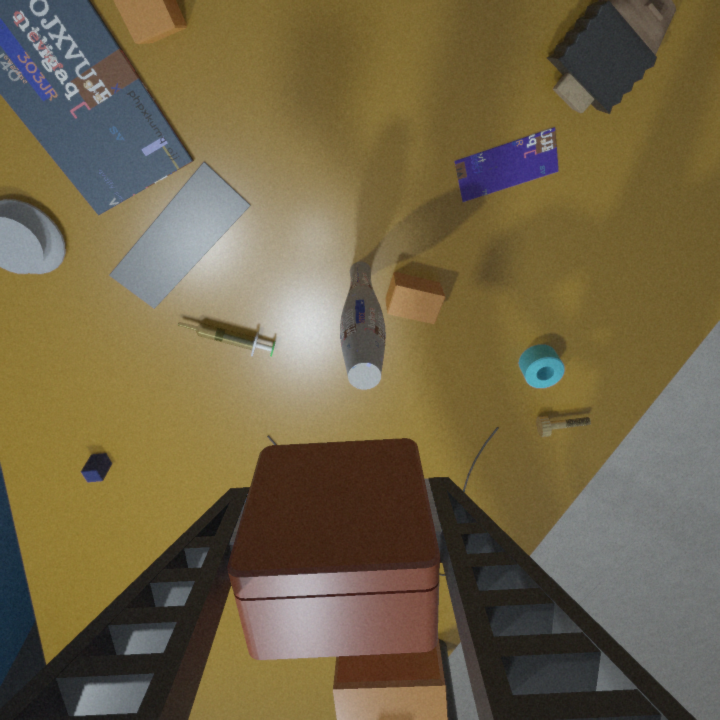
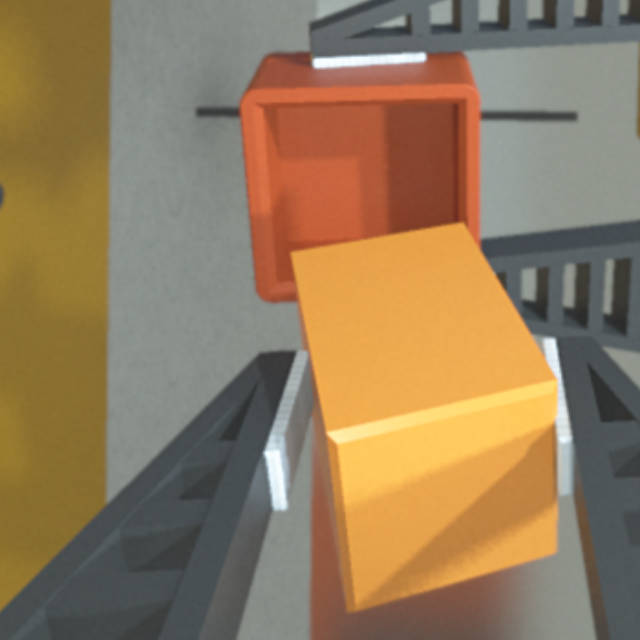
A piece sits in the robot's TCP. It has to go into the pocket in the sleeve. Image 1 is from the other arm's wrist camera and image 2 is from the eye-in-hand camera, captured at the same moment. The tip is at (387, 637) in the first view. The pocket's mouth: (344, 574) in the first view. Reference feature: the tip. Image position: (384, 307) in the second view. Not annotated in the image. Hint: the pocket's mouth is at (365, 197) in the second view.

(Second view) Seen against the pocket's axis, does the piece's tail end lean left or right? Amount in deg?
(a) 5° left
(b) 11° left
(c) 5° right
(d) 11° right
d
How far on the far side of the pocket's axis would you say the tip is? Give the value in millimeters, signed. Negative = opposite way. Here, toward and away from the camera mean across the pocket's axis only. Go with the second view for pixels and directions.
9
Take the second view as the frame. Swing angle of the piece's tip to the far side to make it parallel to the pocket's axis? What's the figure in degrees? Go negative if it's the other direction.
1
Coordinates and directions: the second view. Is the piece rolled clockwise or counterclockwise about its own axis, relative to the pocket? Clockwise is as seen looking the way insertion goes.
counterclockwise
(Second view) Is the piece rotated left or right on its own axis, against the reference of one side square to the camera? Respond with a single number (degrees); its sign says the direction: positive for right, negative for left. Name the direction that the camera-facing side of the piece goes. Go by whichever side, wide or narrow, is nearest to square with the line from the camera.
12
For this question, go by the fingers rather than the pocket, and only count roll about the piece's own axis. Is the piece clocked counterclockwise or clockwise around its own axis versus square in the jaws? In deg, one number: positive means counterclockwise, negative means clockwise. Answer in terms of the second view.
-1
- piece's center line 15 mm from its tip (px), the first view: (392, 686)
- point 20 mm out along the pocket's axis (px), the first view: (349, 631)
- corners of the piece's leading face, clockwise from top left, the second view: (297, 253), (455, 226), (461, 356), (313, 388)
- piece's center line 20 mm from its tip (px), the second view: (414, 394)
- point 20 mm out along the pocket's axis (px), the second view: (361, 255)
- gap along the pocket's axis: 19 mm
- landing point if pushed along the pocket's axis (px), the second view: (384, 247)
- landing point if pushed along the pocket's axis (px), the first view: (385, 583)
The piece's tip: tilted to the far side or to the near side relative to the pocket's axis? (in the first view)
far side
